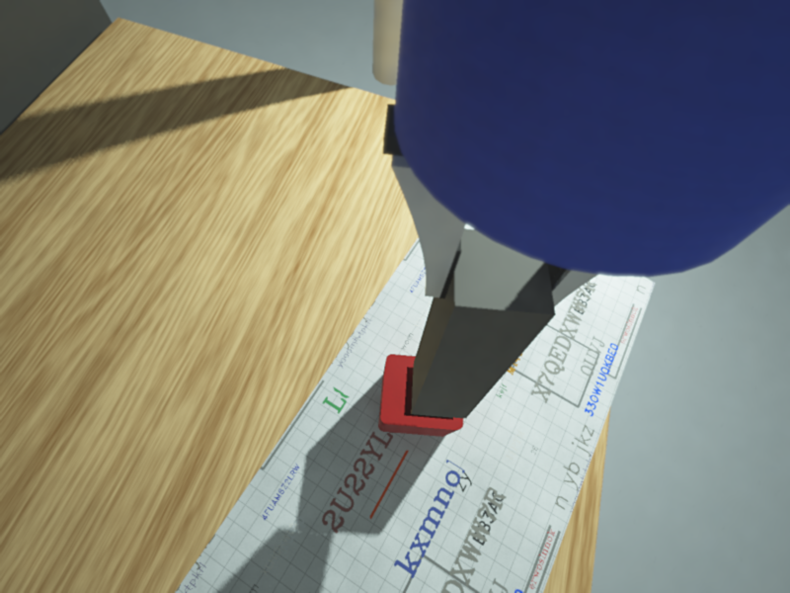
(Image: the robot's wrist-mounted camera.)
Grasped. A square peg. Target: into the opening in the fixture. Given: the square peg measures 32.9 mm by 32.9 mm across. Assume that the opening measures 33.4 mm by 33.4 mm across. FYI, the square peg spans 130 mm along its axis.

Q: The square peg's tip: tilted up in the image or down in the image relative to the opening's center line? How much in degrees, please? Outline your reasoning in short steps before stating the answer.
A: Tip at (438, 389)
50 mm back along its center line: (455, 358)
If it were straight, that would be at (455, 371)
The difference has a component of 13.1 px up in the image
At about 1.94 px/mm, that's 13.1 / 1.94 = 6.8 mm
Its rear end leans asin(6.8 / 50) = 8° that way, so its tip points down in the image
Answer: 8 degrees down

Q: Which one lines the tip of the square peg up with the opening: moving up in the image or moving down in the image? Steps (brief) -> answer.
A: Tip at (438, 389), opening at (429, 392)
Gap along the axis ≈ 30.0 mm
Pushed straight in, it lands at (431, 397)
Its miss has a component of 5.0 px down in the image
Scale that way ≈ 1.48 px/mm
Offset = 5.0 / 1.48 = 3.4 mm
Answer: Up

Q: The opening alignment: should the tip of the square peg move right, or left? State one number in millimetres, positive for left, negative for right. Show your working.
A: Tip at (438, 389), opening at (429, 392)
Gap along the axis ≈ 30.0 mm
Pushed straight in, it lands at (431, 397)
Its miss has a component of 1.9 px right
Scale that way ≈ 1.44 px/mm
Offset = 1.9 / 1.44 = 1.3 mm
Answer: 1.3

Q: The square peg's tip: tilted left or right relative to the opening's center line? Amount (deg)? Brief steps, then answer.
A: Tip at (438, 389)
50 mm back along its center line: (455, 358)
If it were straight, that would be at (455, 371)
The difference has a component of 0.6 px right
At about 1.94 px/mm, that's 0.6 / 1.94 = 0.3 mm
Its rear end leans asin(0.3 / 50) = 0° that way
Answer: 0 degrees
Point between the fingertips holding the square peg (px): (487, 292)
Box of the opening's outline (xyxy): [403, 366, 453, 419]
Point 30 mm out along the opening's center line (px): (436, 384)
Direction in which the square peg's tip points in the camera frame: [-0.07, 0.52, 0.85]
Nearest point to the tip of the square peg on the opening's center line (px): (436, 384)
